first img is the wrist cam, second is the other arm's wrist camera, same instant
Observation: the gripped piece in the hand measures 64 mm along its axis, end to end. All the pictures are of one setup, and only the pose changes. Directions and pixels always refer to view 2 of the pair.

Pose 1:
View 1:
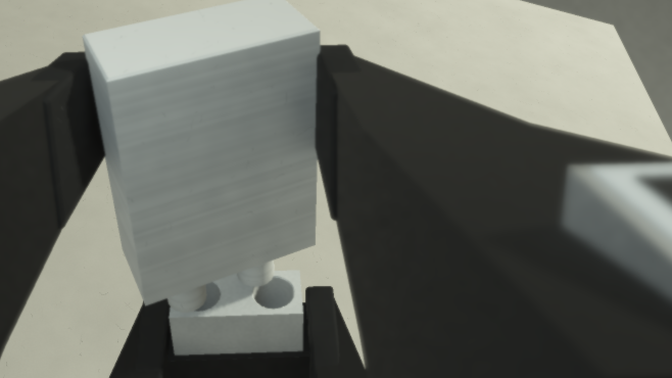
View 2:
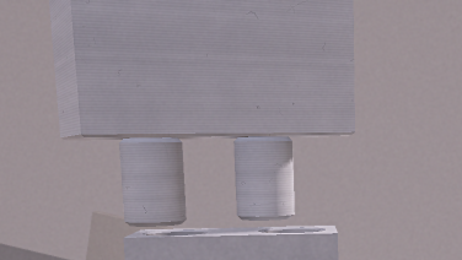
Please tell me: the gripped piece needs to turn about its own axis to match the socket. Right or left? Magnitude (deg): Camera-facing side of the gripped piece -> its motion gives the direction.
left, 23.7 degrees
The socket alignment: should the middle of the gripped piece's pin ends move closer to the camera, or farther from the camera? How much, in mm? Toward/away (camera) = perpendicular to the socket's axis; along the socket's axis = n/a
closer, 1.1 mm
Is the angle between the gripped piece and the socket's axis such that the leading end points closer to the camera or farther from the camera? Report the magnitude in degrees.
0.0 degrees
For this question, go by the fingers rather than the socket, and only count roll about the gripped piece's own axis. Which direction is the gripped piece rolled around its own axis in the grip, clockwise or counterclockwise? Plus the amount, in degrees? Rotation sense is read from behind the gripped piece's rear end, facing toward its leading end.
counterclockwise, 23.7 degrees
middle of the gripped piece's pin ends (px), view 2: (212, 221)
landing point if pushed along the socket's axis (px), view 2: (212, 231)
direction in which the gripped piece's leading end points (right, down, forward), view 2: [0.02, 0.98, 0.20]

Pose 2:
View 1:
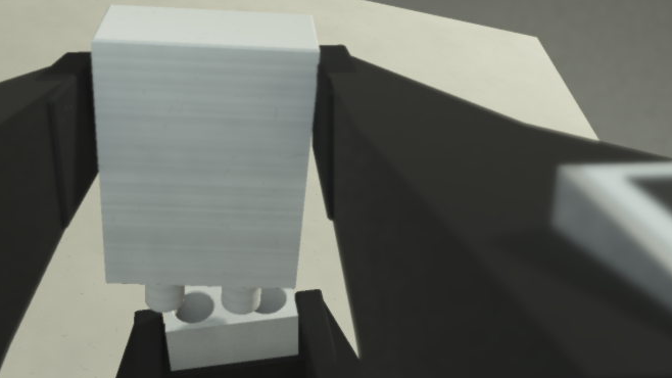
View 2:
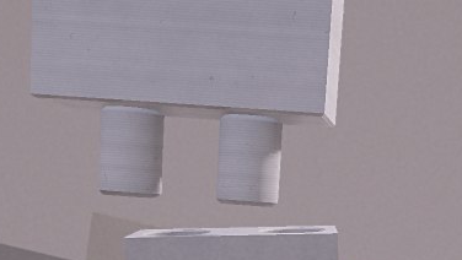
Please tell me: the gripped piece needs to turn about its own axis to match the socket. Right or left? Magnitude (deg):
right, 6.4 degrees
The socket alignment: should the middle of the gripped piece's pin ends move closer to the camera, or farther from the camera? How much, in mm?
farther, 2.7 mm
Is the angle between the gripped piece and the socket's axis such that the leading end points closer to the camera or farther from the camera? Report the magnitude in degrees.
closer, 2.2 degrees
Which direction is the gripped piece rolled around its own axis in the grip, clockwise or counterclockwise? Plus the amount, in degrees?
counterclockwise, 0.1 degrees
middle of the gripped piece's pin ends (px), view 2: (188, 200)
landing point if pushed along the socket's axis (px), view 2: (189, 234)
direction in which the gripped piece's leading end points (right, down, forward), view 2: [-0.07, 0.99, 0.15]

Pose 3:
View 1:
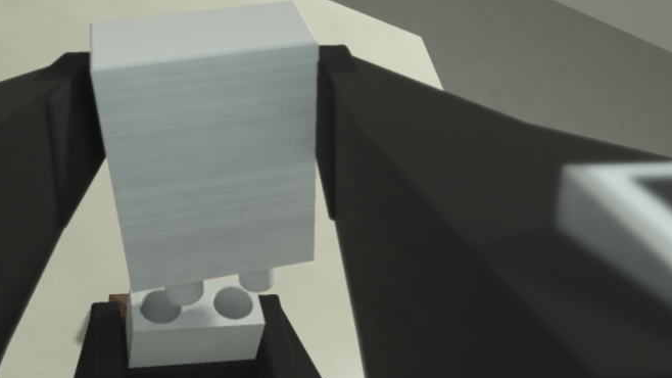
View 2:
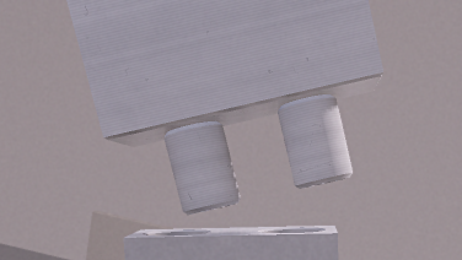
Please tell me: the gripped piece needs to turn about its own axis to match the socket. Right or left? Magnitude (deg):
right, 0.2 degrees
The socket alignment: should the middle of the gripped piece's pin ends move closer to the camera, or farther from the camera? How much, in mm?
closer, 0.4 mm
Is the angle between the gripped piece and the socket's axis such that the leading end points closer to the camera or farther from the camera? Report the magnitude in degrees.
closer, 3.8 degrees
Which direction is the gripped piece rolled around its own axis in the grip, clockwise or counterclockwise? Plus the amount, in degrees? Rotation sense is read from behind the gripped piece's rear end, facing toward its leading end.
counterclockwise, 11.1 degrees
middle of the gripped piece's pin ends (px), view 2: (268, 196)
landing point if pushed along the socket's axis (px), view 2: (269, 230)
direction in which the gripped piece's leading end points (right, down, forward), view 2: [0.22, 0.96, 0.16]

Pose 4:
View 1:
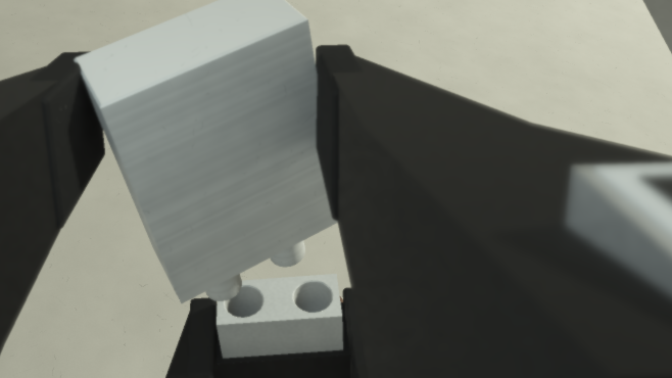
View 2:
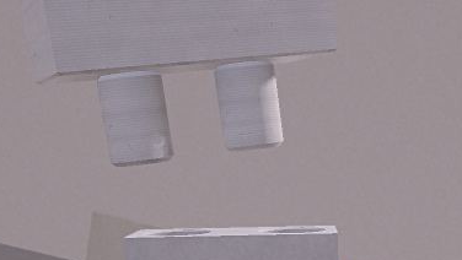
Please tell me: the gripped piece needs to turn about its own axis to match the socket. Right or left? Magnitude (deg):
left, 25.2 degrees
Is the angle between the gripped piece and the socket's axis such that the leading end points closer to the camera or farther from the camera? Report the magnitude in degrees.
farther, 2.5 degrees
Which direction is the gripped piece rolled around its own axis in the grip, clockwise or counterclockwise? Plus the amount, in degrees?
counterclockwise, 25.6 degrees
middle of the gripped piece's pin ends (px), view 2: (200, 155)
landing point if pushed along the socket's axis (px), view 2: (204, 232)
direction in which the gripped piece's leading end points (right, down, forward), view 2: [0.11, 0.96, 0.26]

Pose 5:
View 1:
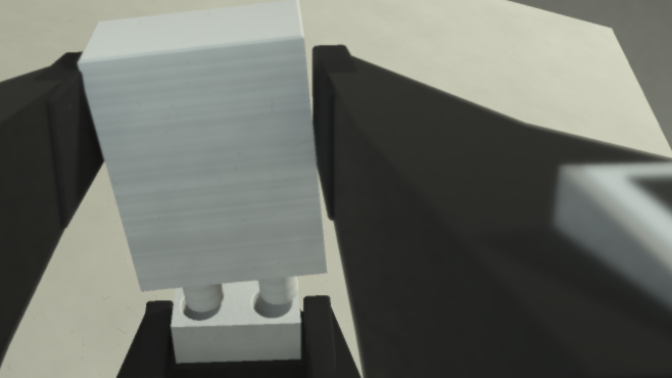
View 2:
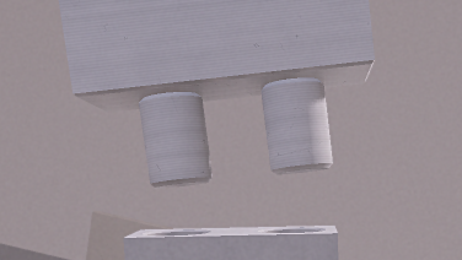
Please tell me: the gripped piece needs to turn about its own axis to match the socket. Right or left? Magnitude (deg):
0.0 degrees
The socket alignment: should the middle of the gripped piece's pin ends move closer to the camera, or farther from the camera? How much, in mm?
farther, 4.8 mm
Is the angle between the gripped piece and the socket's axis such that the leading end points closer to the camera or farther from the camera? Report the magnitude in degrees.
closer, 4.5 degrees
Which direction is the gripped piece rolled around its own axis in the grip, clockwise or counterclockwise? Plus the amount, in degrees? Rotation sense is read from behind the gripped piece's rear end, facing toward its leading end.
clockwise, 0.2 degrees
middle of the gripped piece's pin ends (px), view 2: (242, 178)
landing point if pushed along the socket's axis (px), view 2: (244, 234)
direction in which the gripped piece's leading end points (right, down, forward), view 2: [0.11, 0.98, 0.14]

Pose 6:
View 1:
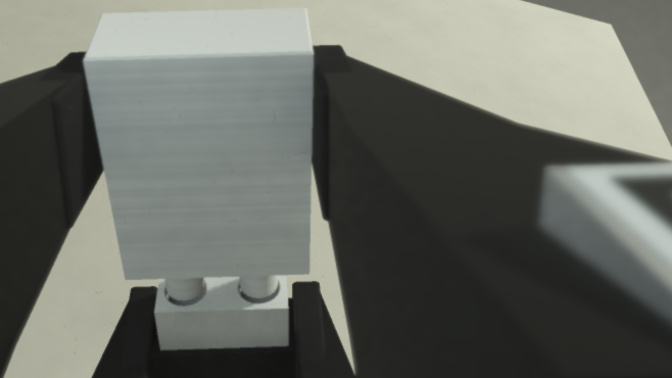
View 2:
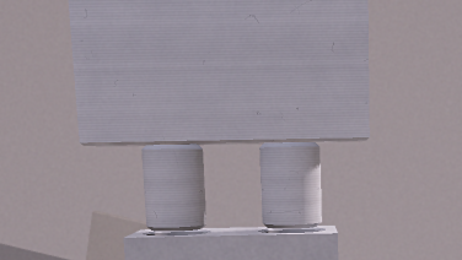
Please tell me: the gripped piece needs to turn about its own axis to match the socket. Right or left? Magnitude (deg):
0.0 degrees
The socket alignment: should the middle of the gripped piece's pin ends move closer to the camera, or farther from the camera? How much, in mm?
0.0 mm
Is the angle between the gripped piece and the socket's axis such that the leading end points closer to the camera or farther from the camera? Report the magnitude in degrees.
0.0 degrees
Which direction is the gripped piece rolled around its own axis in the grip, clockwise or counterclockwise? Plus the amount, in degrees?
0.0 degrees
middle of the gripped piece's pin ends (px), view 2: (234, 227)
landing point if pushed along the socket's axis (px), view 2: (234, 231)
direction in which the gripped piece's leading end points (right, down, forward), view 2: [0.02, 0.98, 0.20]
